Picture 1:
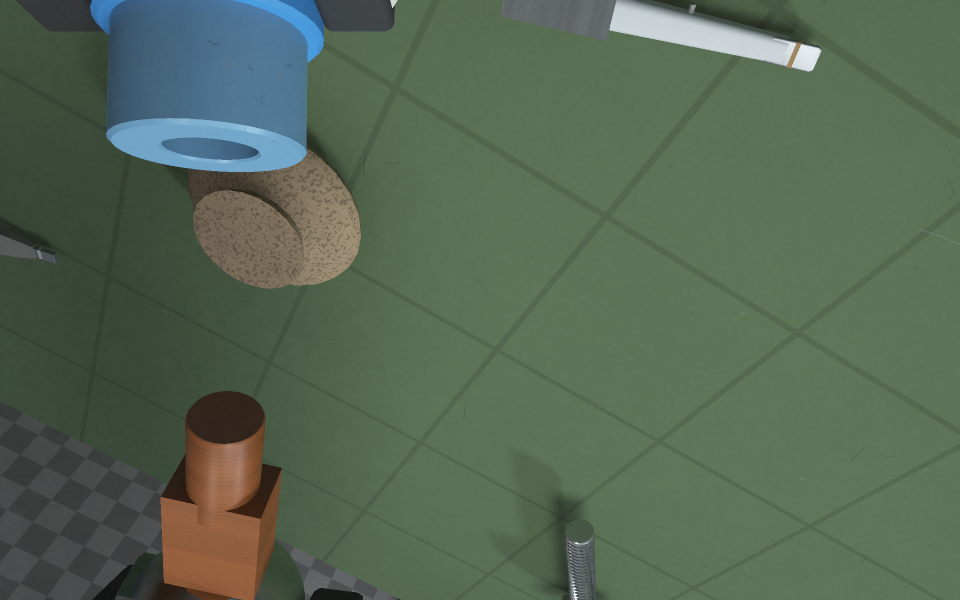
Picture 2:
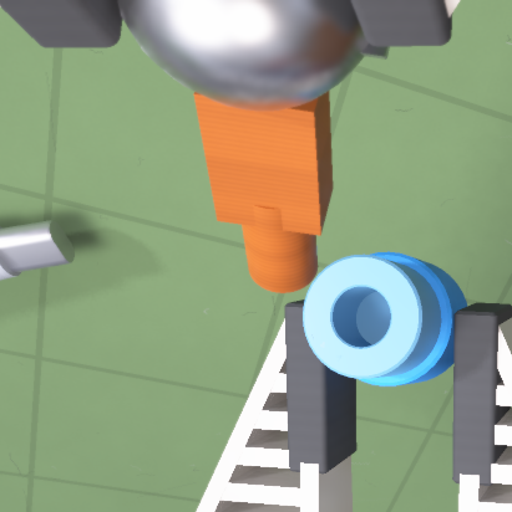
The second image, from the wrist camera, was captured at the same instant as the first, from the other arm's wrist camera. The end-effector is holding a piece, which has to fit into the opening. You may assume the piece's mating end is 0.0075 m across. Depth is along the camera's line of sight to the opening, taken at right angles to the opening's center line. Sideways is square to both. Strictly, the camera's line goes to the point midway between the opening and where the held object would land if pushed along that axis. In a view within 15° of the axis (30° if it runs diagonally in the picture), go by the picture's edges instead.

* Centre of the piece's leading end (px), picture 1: (226, 416)
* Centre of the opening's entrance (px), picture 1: (210, 151)
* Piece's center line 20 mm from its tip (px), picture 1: (221, 538)
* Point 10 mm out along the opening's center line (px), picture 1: (208, 257)
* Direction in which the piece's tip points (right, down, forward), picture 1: [0.24, -0.78, -0.57]
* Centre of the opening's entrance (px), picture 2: (360, 316)
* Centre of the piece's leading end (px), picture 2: (283, 268)
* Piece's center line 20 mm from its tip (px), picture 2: (268, 126)
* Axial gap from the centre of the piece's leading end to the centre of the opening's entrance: 25.2 mm
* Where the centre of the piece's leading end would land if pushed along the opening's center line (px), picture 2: (360, 284)
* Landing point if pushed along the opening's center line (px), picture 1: (231, 162)
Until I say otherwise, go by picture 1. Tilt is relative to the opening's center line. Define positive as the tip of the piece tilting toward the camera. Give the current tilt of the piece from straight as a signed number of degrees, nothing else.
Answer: 41.0
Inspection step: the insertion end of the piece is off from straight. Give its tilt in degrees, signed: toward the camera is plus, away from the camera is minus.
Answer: 41.0°
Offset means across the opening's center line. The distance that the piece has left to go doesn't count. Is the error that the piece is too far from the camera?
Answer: Yes
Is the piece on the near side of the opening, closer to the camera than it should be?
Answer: No
